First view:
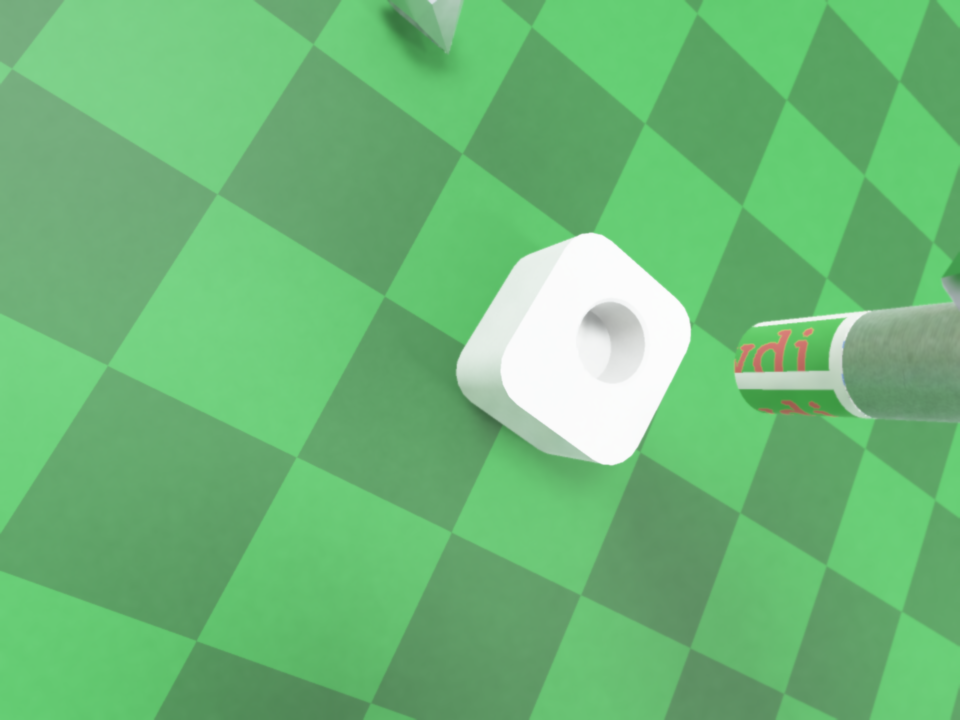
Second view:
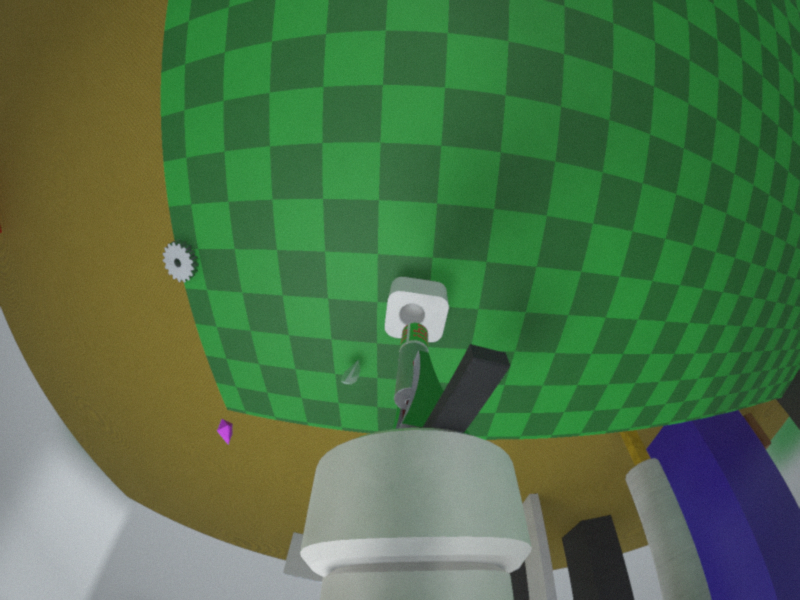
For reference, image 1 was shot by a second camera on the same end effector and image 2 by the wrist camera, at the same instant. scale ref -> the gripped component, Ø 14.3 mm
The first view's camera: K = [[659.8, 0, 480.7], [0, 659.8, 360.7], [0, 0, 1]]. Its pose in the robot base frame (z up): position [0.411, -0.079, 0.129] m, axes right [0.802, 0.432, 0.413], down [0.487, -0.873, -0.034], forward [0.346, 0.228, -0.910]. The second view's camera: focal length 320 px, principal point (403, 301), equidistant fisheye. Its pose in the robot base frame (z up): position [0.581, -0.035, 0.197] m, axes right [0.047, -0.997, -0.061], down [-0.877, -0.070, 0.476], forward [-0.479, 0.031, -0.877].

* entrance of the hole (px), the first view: (614, 342)
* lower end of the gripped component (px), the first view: (766, 367)
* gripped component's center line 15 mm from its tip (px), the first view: (855, 365)
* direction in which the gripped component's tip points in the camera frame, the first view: [-0.41, 0.03, 0.91]
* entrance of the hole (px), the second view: (412, 315)
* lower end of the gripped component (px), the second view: (415, 333)
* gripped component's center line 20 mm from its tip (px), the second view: (413, 356)
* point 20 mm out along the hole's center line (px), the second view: (410, 332)
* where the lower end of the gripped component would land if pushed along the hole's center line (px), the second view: (416, 304)
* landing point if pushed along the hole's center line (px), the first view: (638, 371)
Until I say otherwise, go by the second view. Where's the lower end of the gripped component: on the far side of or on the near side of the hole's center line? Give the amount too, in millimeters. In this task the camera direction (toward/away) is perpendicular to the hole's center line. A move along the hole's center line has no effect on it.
7.9 mm to the near side
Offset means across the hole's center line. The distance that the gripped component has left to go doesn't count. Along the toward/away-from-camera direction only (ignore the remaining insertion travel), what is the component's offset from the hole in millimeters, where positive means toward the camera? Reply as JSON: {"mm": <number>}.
{"mm": 7.9}
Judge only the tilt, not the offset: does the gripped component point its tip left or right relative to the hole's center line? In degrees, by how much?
0.0 degrees
